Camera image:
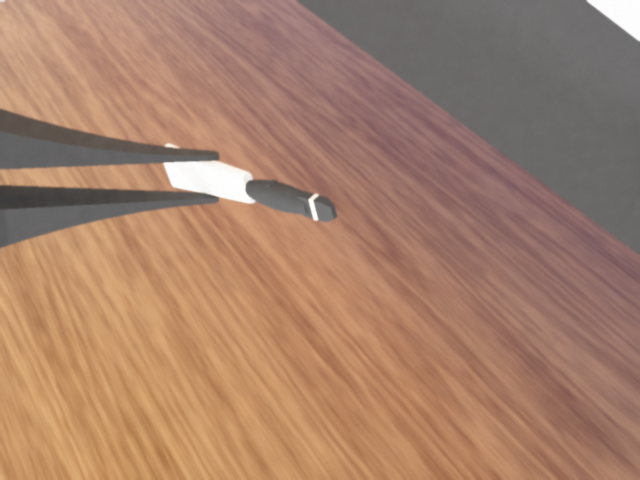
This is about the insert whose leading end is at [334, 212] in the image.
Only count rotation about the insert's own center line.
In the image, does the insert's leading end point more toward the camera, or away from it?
toward

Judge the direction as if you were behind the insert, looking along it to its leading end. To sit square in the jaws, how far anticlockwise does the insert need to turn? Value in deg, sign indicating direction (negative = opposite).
+18
